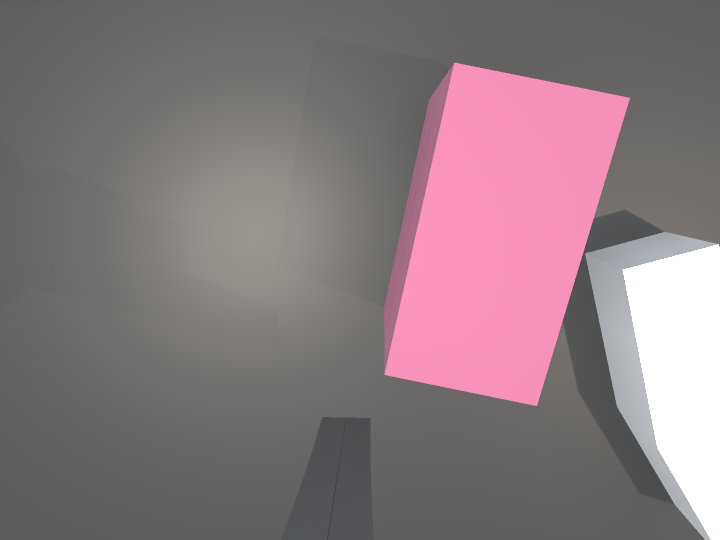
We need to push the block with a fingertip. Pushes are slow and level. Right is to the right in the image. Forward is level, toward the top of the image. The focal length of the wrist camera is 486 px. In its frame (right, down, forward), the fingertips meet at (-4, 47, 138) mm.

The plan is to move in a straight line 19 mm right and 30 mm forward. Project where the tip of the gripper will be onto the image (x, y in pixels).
(417, 335)

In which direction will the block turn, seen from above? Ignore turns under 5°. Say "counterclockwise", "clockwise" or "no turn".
no turn
